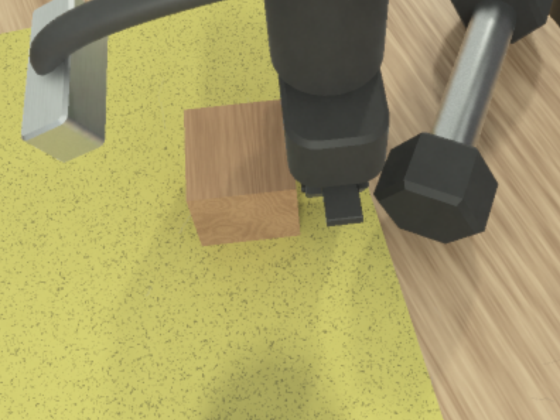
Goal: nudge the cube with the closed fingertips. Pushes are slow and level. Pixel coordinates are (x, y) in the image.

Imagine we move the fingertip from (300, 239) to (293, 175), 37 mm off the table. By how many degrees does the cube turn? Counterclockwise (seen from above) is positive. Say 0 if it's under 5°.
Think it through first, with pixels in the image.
In the image, it goes mostly up.
The center of mass is at (243, 173). Projected to the push's height, it's at (240, 161).
The push's line passes right of the center of mass.
Pushing up, right of the center of mass, turns it counterclockwise.
Answer: 31
